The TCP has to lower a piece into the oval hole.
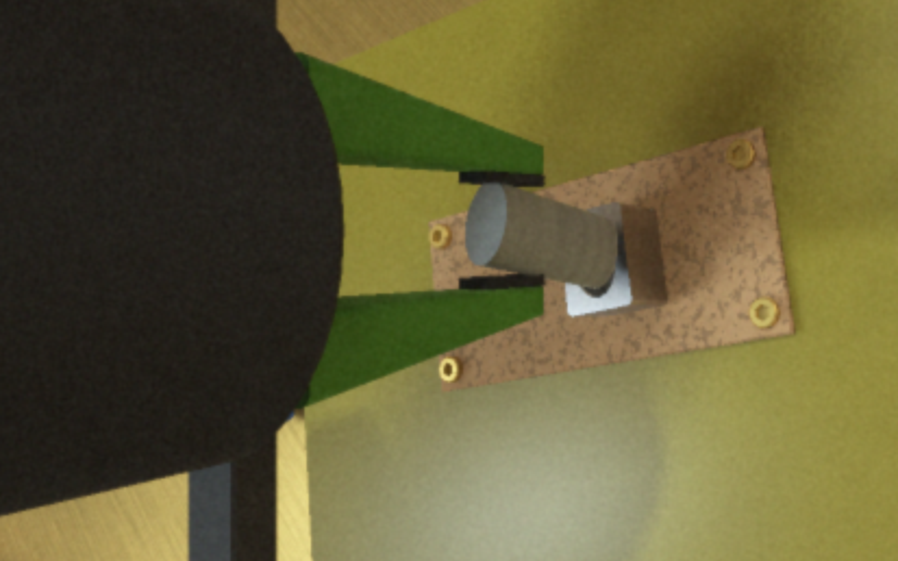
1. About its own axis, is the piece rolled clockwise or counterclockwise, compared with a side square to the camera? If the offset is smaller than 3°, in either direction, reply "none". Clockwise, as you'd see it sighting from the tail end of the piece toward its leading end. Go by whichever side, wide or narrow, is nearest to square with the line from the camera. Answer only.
counterclockwise
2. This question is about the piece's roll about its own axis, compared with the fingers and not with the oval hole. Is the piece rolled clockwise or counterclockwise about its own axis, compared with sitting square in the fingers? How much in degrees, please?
0°
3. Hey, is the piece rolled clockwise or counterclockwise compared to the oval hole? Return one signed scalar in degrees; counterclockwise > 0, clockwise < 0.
-12
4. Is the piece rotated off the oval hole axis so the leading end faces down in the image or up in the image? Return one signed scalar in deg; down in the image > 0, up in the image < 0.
+5
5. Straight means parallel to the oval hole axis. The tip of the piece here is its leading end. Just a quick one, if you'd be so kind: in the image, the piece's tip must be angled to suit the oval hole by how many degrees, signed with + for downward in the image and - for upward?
-5°
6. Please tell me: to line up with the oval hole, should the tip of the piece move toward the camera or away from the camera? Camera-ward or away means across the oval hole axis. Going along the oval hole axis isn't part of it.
away
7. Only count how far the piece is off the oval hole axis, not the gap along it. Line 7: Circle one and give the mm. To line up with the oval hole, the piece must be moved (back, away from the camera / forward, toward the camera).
Back, away from the camera, 5 mm
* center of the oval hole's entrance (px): (593, 259)
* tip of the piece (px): (598, 252)
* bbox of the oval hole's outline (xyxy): [574, 222, 614, 296]
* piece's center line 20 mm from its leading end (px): (534, 235)
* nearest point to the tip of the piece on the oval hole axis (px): (578, 257)
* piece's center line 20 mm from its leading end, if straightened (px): (536, 245)
